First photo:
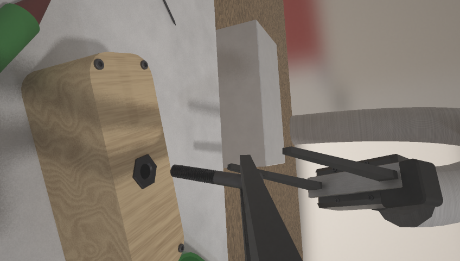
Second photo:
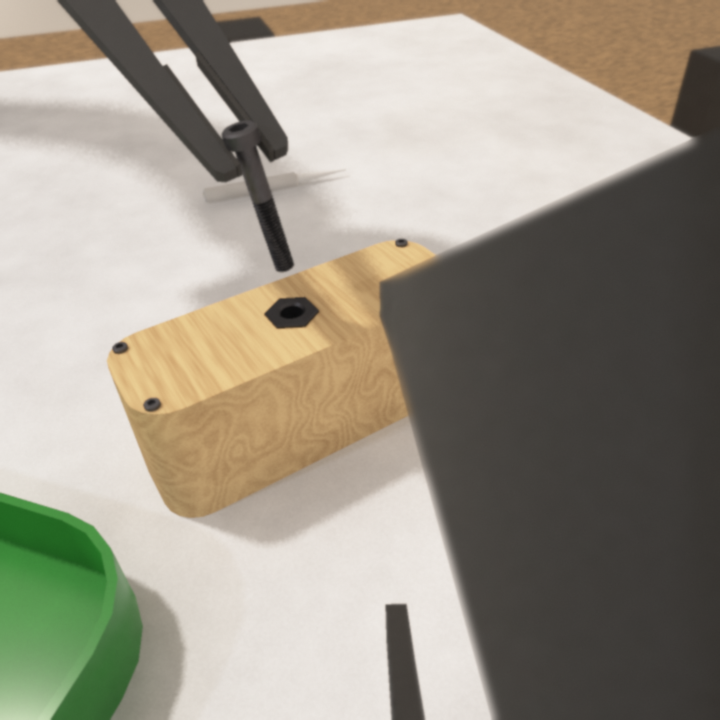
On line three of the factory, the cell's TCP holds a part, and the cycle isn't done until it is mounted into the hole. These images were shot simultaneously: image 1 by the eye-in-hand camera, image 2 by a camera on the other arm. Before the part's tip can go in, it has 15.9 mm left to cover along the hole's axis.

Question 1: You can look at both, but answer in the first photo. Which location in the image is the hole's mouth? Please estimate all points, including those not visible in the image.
[146, 171]
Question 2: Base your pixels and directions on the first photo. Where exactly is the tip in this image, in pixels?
[174, 170]
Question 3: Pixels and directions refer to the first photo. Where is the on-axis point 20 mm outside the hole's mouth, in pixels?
[181, 169]
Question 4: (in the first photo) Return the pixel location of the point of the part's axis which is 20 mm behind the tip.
[211, 176]
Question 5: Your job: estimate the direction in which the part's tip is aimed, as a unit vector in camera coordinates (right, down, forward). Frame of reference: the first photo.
[-0.89, -0.07, 0.45]
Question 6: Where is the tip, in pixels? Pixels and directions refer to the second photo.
[284, 266]
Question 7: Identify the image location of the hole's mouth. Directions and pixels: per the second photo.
[291, 310]
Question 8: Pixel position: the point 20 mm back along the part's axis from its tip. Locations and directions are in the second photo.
[264, 206]
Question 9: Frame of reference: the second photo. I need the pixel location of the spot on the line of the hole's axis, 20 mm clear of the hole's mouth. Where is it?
[283, 254]
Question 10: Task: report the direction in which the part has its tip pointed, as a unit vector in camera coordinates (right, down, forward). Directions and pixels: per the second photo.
[0.20, 0.73, 0.65]
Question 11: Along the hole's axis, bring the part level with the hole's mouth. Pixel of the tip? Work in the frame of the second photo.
[290, 310]
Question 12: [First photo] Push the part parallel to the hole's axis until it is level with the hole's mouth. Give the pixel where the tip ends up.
[146, 171]
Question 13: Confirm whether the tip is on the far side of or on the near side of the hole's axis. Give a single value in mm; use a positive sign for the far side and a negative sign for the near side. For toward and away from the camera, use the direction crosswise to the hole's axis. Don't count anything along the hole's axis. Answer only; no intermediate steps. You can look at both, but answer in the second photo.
0
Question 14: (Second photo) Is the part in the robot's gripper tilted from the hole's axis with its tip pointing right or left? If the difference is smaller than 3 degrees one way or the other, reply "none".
Right
